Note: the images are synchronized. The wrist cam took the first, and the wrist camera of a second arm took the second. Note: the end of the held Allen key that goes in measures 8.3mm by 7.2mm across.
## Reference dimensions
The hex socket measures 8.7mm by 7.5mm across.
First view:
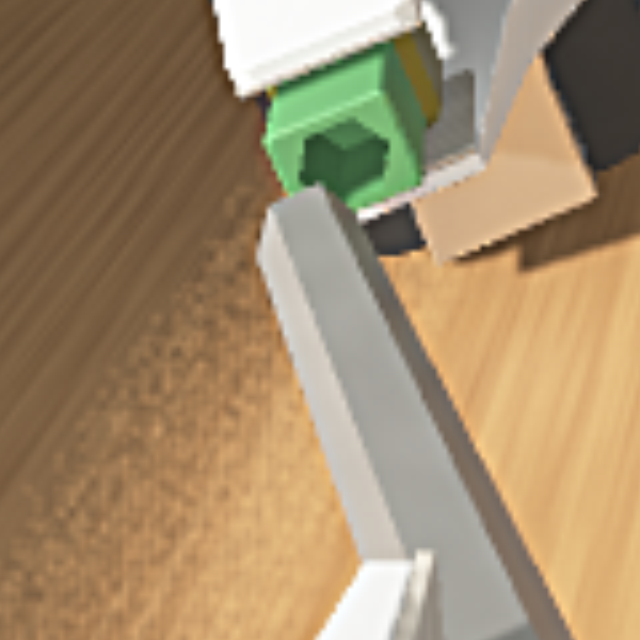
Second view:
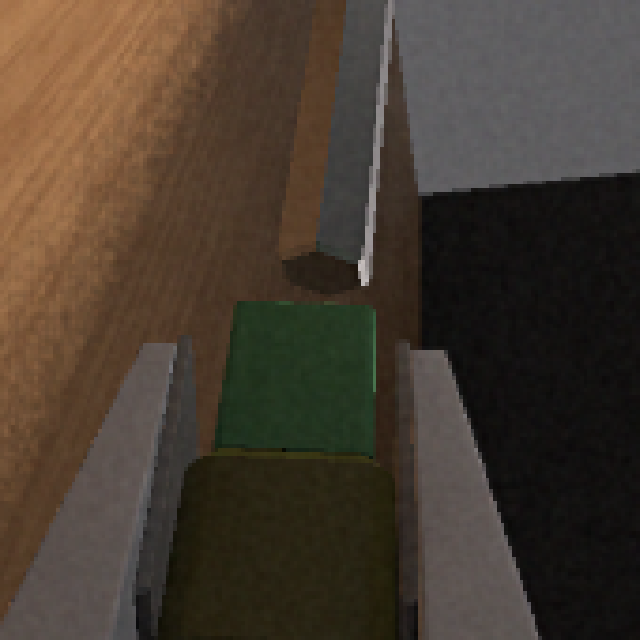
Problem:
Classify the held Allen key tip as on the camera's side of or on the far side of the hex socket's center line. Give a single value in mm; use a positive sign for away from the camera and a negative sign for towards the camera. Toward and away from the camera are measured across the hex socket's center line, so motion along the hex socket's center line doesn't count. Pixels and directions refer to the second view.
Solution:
+2.5
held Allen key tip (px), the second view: [322, 273]
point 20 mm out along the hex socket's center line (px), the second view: [322, 155]
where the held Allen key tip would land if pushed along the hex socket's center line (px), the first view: [314, 168]
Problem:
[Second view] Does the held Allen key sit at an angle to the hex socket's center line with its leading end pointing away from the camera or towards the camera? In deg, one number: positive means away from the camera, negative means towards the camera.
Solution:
+17
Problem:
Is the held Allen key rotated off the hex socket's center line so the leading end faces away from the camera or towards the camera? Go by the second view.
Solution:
away
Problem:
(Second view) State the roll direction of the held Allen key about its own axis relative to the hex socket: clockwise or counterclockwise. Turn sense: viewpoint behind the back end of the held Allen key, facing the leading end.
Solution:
clockwise
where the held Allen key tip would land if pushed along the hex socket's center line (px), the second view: [314, 384]
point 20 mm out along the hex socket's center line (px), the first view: [328, 300]
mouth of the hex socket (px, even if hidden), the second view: [306, 358]
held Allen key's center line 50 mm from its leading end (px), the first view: [452, 576]
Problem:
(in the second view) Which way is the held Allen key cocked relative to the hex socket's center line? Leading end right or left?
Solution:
left
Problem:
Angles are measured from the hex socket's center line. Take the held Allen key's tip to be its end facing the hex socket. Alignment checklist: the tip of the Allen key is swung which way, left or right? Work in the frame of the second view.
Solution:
left
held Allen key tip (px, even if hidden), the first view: [305, 231]
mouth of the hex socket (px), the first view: [344, 162]
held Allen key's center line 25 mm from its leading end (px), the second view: [353, 18]
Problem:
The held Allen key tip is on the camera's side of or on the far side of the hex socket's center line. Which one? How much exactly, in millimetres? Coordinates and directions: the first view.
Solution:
far side, 0.7 mm
